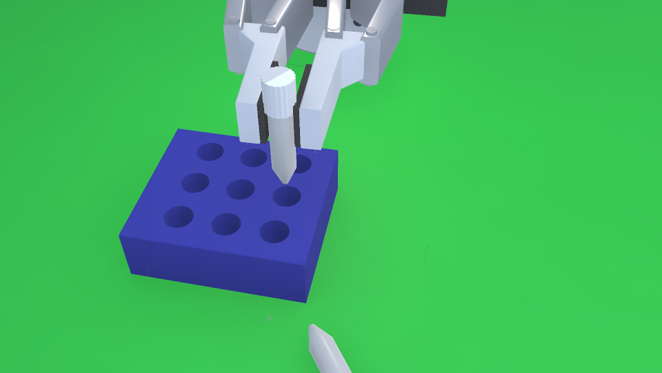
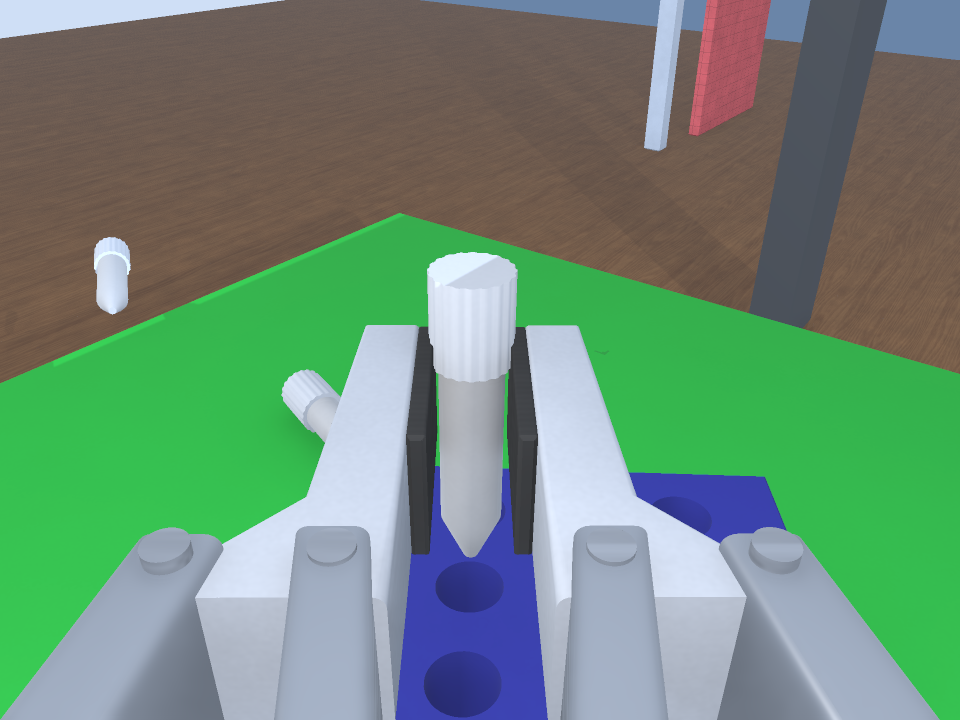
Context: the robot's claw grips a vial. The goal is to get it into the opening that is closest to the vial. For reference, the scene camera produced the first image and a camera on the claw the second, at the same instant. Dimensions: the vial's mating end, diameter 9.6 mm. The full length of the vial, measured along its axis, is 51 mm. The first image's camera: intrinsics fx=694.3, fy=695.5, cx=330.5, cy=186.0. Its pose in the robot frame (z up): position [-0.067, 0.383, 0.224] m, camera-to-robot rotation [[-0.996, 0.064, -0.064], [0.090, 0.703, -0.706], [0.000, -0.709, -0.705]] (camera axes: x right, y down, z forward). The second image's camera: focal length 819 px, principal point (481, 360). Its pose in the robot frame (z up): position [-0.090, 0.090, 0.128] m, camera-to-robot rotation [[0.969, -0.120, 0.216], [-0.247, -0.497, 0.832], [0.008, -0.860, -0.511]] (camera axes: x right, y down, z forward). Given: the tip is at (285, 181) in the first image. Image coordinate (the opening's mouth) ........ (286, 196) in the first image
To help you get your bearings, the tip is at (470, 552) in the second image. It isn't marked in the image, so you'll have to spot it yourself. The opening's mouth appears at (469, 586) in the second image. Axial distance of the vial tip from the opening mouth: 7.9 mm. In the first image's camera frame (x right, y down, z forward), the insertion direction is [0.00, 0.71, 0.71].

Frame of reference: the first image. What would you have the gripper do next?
It's lined up and straight, so push it straight in.
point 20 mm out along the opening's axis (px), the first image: (284, 159)
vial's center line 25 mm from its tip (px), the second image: (471, 428)
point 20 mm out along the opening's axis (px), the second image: (469, 494)
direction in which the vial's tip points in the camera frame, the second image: [-0.01, 0.86, 0.51]
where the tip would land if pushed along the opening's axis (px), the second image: (470, 586)
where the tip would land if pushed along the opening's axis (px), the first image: (286, 195)
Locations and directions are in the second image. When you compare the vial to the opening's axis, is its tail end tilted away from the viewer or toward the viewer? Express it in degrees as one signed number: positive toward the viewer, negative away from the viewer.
0
